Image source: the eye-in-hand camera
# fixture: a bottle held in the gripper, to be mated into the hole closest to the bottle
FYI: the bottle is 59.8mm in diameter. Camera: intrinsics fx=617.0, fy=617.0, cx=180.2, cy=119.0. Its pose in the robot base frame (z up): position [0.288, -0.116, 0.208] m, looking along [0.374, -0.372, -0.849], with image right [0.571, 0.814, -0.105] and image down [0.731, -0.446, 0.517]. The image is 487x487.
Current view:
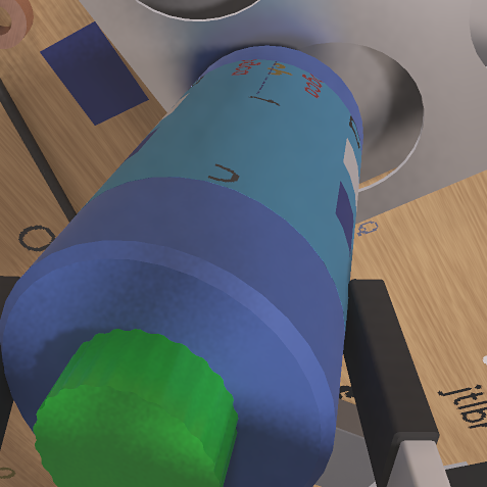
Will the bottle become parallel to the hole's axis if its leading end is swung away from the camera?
No
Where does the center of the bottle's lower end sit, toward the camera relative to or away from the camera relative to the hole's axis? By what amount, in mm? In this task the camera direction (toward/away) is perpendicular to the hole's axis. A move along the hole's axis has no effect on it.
Toward, 4.9 mm
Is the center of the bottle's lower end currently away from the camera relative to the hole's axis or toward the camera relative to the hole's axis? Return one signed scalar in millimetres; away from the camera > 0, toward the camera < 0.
-4.9
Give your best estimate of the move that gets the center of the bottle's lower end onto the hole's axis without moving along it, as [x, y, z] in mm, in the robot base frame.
[12.4, 15.9, 0.0]
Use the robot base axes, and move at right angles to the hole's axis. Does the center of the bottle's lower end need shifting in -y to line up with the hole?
No
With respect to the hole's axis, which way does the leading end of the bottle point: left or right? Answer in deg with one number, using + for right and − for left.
10
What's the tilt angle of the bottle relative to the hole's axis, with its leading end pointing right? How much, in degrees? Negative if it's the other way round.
10
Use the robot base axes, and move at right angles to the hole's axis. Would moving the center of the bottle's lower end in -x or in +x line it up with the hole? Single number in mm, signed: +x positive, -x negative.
12.4
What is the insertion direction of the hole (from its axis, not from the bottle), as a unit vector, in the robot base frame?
[0.00, 0.00, -1.00]
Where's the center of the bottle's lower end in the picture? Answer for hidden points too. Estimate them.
(270, 130)
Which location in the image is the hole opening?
(329, 125)
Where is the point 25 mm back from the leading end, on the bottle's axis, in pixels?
(256, 162)
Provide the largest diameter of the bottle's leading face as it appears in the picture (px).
167 px
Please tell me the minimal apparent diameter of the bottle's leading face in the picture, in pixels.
150 px
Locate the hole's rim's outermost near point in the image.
(322, 43)
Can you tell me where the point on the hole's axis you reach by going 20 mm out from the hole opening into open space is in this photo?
(335, 158)
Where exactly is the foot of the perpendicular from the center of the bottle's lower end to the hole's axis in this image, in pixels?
(331, 136)
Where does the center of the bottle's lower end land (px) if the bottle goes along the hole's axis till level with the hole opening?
(270, 119)
